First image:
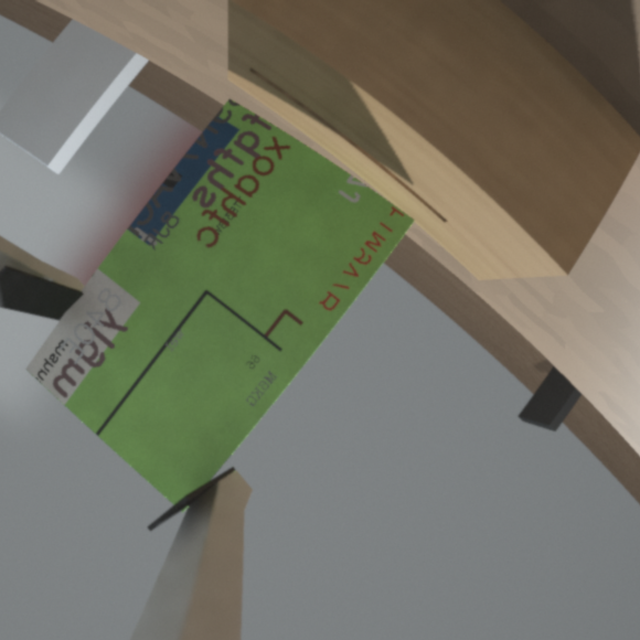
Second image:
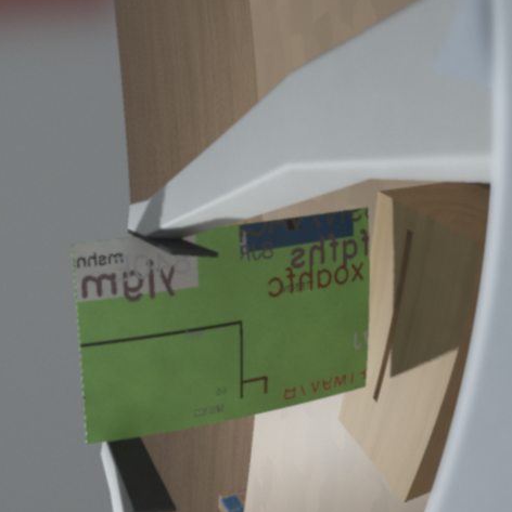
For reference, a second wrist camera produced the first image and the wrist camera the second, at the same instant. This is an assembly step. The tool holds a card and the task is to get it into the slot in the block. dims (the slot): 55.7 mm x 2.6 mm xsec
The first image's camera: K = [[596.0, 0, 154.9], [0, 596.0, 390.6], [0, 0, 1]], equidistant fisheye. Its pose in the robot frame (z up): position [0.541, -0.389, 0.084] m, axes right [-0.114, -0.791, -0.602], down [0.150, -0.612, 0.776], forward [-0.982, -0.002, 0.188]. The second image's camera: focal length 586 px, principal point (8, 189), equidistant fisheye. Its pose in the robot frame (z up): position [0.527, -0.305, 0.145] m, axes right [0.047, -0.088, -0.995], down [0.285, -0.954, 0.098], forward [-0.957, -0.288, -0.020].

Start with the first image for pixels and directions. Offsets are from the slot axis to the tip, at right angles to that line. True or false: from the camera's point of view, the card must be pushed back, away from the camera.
False
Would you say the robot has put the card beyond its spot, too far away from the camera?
Yes
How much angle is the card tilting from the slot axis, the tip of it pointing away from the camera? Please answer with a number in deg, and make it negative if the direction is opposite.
0.0
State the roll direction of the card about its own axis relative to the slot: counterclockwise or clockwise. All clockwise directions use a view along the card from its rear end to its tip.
Counterclockwise
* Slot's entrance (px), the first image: (350, 142)
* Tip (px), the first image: (319, 154)
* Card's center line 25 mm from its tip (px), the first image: (256, 235)
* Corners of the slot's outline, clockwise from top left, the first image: (250, 67), (448, 221), (444, 222), (249, 71)
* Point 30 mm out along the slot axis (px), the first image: (271, 244)
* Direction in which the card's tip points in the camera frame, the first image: [0.60, -0.78, -0.19]
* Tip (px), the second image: (369, 299)
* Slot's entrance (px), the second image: (393, 322)
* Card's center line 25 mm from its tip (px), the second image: (297, 314)
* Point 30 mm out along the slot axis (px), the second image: (307, 342)
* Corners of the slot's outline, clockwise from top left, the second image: (407, 229), (412, 232), (377, 402), (372, 398)
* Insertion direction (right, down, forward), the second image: [1.00, -0.10, 0.02]
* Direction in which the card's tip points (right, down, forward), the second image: [1.00, -0.10, 0.02]
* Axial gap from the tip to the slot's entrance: 4.4 mm
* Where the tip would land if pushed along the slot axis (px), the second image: (380, 297)
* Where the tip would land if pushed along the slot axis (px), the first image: (330, 140)
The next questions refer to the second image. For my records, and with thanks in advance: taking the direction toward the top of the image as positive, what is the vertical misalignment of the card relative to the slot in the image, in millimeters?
+8.0 mm
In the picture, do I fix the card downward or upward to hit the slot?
Fix it downward in the picture.
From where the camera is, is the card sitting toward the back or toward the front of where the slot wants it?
back
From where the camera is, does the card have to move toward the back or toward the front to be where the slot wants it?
front
